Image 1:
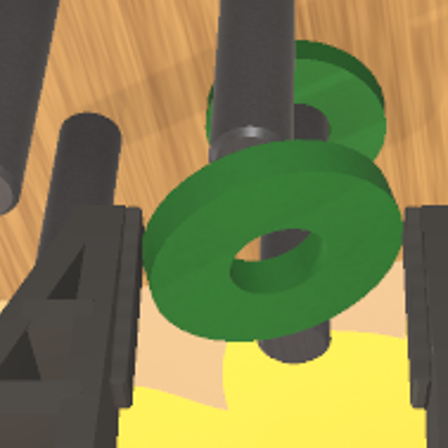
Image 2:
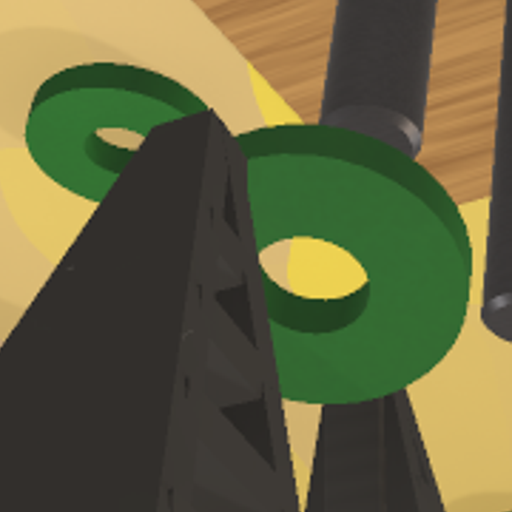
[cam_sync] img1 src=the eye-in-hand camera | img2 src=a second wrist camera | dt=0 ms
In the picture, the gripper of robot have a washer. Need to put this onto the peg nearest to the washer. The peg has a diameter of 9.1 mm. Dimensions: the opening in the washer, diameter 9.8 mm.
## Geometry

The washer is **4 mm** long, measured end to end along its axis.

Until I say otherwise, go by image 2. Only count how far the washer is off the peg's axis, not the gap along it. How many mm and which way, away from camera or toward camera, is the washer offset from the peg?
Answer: 1 mm toward the camera.
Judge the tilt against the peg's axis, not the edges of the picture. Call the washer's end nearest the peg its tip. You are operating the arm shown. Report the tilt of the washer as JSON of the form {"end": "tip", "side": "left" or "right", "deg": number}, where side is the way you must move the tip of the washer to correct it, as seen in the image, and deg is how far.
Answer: {"end": "tip", "side": "left", "deg": 2}
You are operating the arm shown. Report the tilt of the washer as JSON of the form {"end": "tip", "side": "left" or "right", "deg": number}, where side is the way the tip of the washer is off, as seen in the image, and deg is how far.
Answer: {"end": "tip", "side": "right", "deg": 2}
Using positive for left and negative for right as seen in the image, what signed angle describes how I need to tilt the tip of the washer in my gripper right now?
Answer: 2°
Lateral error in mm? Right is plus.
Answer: -3 mm
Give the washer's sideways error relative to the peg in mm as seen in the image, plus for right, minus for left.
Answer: -3 mm
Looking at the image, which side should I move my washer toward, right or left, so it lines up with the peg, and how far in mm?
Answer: Right, 3 mm
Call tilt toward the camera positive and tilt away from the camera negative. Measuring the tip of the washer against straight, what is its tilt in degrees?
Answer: -17°
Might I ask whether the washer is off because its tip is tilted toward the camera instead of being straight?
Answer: No
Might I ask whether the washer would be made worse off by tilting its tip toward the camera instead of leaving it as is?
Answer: No
